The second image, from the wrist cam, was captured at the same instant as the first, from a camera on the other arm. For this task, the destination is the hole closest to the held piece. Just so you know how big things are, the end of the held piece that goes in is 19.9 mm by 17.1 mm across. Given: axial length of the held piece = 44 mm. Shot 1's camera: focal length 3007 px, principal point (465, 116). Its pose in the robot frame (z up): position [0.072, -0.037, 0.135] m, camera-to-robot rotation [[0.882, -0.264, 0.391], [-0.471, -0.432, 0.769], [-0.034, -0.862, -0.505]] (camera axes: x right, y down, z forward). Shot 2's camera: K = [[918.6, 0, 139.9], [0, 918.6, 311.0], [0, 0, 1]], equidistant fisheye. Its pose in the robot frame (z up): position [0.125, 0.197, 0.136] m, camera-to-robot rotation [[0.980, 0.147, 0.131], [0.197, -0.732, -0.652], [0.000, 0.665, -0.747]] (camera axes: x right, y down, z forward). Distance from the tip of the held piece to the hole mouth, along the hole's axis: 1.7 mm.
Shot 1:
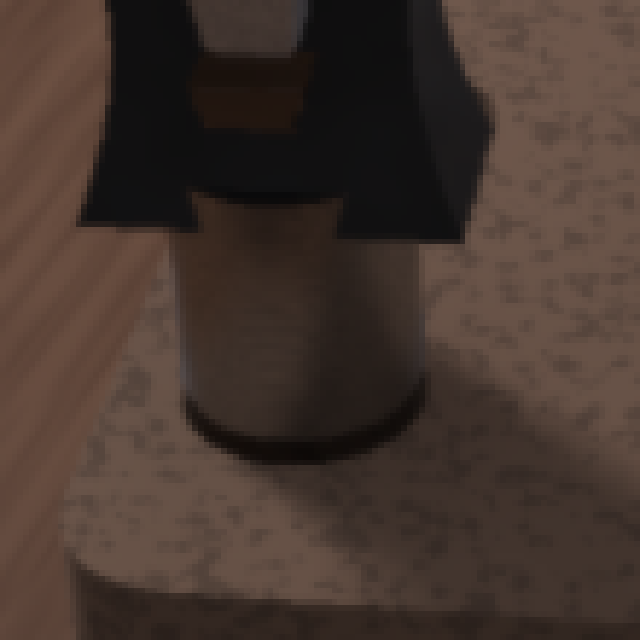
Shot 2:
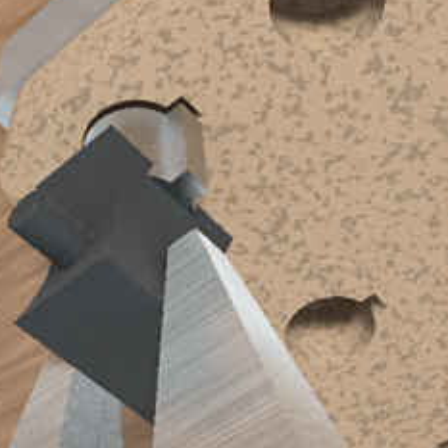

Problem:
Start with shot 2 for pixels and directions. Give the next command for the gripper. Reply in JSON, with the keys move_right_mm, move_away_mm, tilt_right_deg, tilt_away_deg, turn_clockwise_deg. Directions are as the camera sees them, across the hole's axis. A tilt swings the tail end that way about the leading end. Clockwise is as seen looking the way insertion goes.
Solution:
{"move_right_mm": 0.0, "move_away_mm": 0.0, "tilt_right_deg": 0, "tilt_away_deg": 0, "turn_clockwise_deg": 0}
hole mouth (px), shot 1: (305, 391)
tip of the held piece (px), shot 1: (303, 372)
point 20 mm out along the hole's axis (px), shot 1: (287, 148)
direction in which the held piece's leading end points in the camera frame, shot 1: [0.03, 0.86, 0.51]
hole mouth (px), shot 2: (136, 147)
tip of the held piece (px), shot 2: (136, 153)
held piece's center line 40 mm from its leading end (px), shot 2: (135, 327)
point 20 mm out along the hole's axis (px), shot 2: (136, 222)
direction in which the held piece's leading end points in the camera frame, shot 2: [0.00, -0.67, 0.75]
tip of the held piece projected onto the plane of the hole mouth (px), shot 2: (136, 147)
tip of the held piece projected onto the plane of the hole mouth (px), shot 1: (305, 391)
